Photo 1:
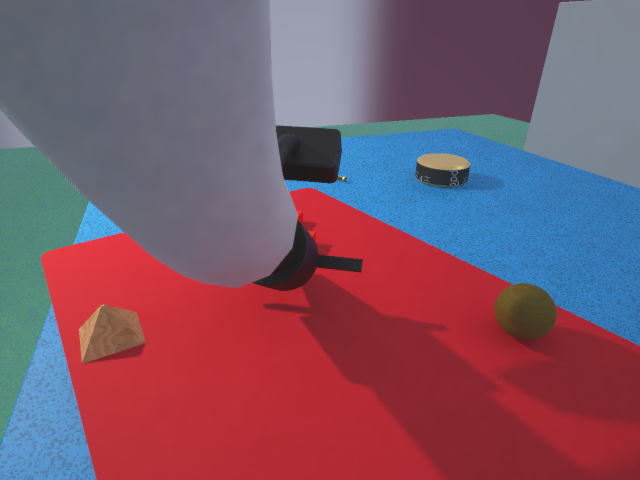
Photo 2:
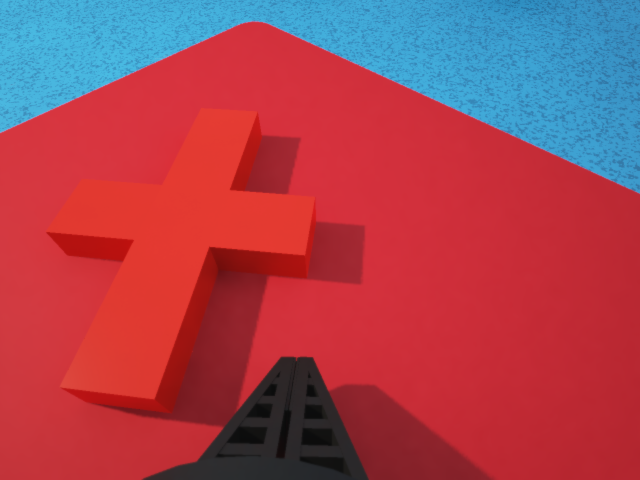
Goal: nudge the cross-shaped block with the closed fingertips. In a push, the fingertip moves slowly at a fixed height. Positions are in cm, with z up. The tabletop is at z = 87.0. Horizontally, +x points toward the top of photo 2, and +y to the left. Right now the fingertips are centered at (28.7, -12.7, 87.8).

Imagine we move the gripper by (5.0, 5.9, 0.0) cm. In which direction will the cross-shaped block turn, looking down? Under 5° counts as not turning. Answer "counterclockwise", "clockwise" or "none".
clockwise

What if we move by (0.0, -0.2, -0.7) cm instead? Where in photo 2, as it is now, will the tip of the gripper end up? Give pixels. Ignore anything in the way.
(304, 386)

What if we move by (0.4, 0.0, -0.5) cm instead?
(298, 372)
